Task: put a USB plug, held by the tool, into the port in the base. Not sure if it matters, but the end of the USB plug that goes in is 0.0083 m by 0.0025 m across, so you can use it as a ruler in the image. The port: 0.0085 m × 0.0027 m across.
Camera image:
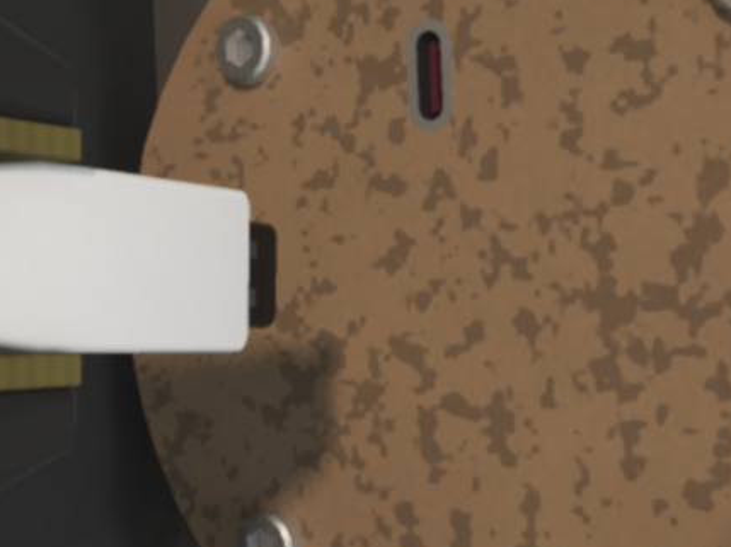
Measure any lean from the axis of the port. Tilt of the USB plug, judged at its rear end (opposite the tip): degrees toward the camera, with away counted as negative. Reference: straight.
-2°
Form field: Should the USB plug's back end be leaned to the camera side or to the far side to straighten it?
The back end should be leaned 2° to the camera side.
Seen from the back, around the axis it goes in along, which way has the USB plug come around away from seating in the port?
Clockwise
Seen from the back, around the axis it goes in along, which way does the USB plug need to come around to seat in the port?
Counterclockwise
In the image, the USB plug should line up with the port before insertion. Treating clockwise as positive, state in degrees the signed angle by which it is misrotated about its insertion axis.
+2°
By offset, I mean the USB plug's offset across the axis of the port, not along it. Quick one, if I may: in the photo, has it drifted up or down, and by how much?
Down, 18.7 mm
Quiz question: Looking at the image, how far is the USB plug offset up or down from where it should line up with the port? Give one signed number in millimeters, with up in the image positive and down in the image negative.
-18.7 mm
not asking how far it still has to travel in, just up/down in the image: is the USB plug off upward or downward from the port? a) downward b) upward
a
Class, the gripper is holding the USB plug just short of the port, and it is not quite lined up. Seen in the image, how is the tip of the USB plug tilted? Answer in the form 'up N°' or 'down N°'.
down 2°
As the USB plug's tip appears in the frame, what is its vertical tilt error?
Tip tilted down
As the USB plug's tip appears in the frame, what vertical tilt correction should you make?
Tip tilted up
